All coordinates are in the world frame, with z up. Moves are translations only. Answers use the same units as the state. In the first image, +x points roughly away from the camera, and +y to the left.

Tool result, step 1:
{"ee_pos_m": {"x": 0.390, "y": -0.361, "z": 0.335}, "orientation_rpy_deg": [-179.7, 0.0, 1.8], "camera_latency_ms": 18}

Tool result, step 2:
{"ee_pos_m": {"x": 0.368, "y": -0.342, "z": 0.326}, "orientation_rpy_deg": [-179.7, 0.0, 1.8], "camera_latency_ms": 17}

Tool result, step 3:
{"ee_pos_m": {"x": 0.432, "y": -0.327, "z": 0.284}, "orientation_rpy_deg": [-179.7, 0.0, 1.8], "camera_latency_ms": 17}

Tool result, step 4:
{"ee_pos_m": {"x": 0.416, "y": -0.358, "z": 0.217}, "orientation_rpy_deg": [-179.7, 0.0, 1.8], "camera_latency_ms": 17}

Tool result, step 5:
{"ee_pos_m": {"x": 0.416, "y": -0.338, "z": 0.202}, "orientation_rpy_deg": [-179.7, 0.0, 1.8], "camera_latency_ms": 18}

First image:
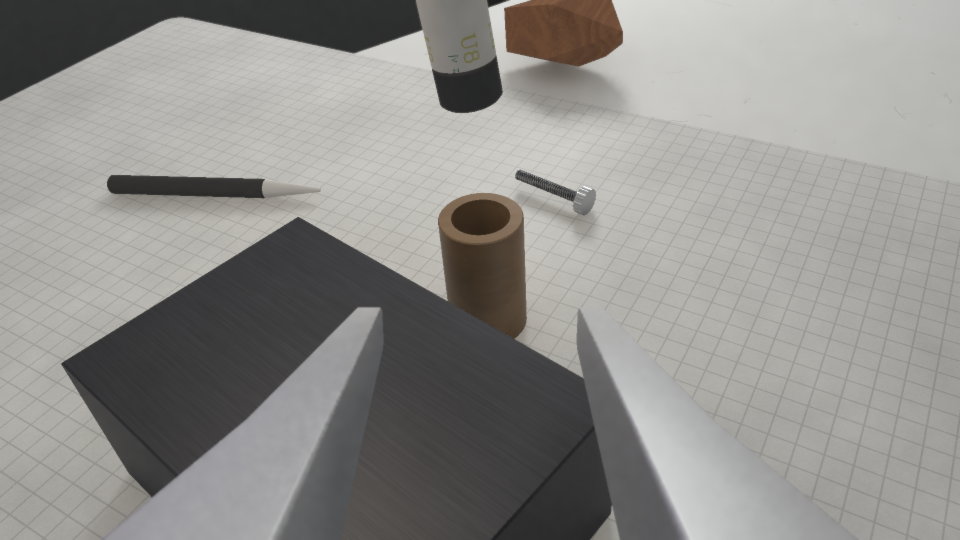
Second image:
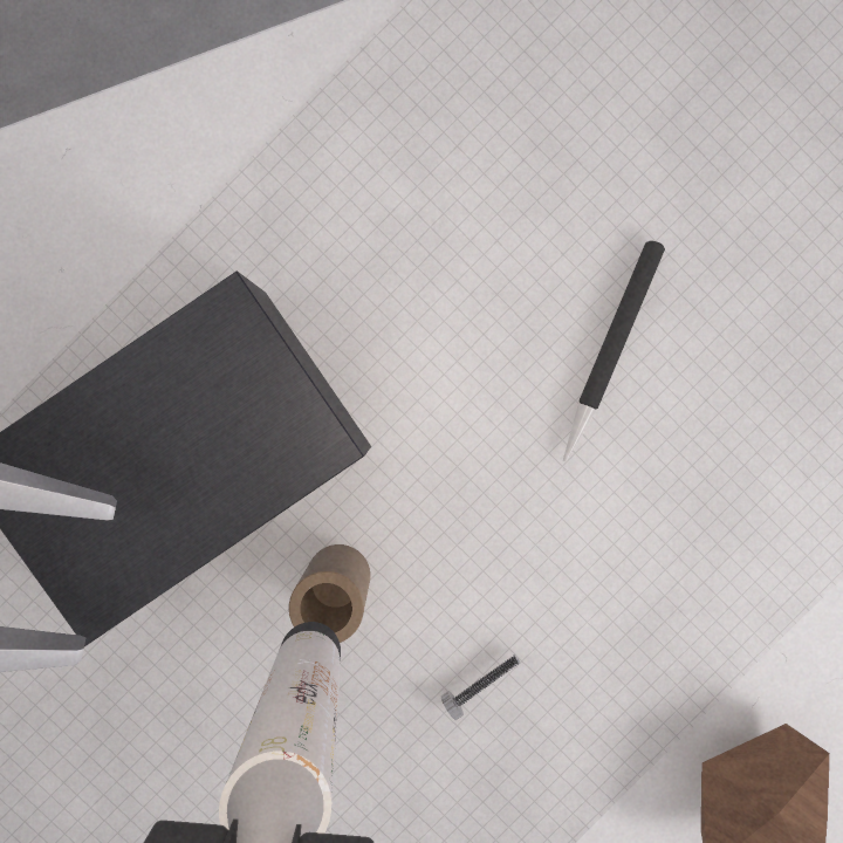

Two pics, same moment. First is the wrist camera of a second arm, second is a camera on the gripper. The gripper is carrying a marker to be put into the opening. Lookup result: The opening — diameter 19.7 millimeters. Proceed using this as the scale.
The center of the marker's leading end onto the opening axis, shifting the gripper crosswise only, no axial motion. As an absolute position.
{"x": 0.416, "y": -0.338, "z": 0.202}

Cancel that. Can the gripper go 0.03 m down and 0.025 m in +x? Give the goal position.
{"x": 0.441, "y": -0.338, "z": 0.172}

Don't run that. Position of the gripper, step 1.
{"x": 0.390, "y": -0.361, "z": 0.335}
